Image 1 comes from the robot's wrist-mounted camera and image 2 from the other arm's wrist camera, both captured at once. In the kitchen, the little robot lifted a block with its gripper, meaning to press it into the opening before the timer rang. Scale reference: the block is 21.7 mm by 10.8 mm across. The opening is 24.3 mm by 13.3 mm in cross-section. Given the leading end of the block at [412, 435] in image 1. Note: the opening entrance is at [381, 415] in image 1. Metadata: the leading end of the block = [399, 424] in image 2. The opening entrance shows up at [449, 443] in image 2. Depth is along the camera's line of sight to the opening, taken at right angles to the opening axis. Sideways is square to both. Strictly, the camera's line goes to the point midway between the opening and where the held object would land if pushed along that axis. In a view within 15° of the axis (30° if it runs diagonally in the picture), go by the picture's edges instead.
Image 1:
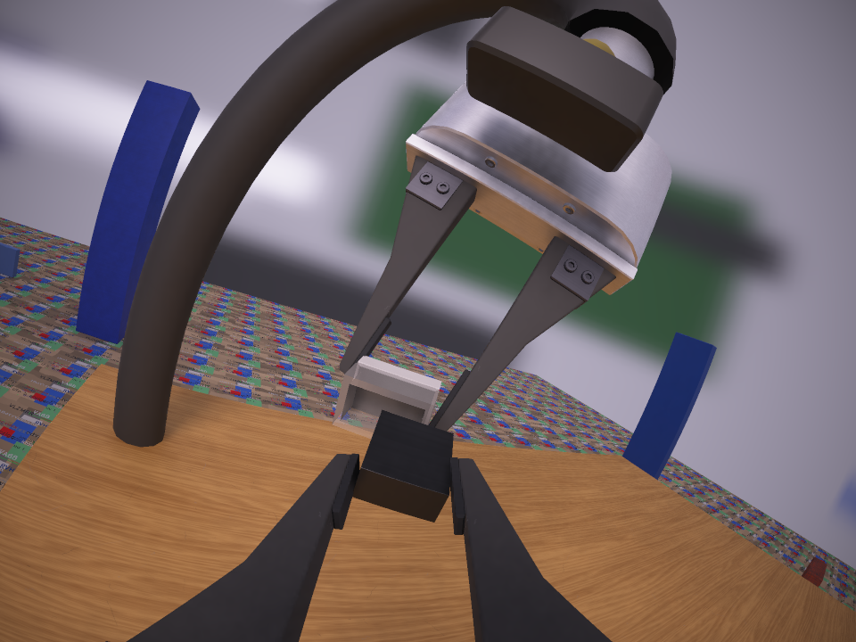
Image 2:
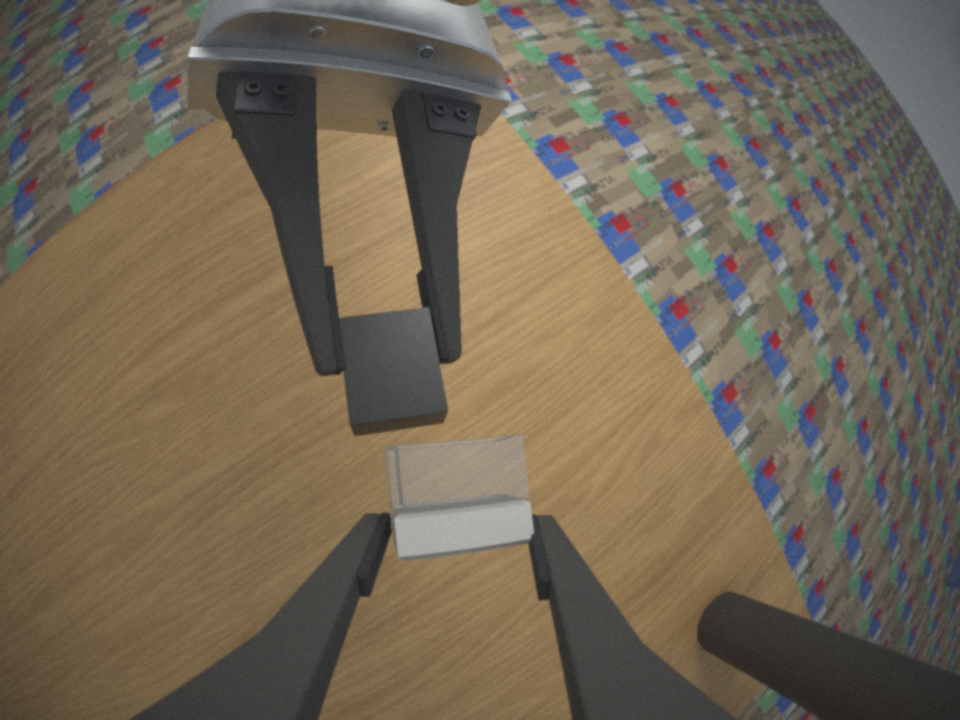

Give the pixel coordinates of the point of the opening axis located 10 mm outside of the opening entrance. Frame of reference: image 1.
[373, 429]

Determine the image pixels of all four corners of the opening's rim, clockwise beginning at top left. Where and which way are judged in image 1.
[349, 383], [425, 409], [413, 446], [340, 420]

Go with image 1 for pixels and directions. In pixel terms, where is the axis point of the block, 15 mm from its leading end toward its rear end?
[405, 468]

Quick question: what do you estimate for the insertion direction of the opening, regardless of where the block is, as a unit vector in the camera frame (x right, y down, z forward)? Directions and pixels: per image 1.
[0.12, -0.17, 0.98]

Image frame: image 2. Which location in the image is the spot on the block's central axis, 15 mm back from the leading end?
[389, 363]

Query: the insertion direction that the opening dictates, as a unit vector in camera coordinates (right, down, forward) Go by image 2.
[0.11, 0.96, -0.24]

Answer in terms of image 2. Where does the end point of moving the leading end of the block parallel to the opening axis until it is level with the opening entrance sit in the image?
[401, 447]

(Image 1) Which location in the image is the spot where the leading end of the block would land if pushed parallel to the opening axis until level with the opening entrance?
[415, 428]

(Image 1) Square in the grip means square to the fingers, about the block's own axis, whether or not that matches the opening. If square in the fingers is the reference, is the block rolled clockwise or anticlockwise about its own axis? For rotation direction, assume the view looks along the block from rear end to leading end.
Clockwise

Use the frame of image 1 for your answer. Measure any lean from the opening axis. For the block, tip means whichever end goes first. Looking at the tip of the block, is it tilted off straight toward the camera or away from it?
Toward

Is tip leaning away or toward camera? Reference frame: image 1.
toward

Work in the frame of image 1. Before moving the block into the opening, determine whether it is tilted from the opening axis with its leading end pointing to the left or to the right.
Left

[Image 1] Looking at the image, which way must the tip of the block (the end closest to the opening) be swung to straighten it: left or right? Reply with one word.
right

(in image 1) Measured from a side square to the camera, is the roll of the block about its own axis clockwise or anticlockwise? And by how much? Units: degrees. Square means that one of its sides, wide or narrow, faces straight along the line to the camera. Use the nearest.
8° clockwise

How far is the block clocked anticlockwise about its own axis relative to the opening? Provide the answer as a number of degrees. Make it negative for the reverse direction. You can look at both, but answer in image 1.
-2

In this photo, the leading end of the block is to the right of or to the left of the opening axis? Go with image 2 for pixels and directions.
Left

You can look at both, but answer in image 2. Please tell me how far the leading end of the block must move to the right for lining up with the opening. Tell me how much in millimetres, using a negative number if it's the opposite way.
11

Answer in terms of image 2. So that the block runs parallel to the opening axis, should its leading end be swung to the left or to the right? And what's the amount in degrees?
5° left
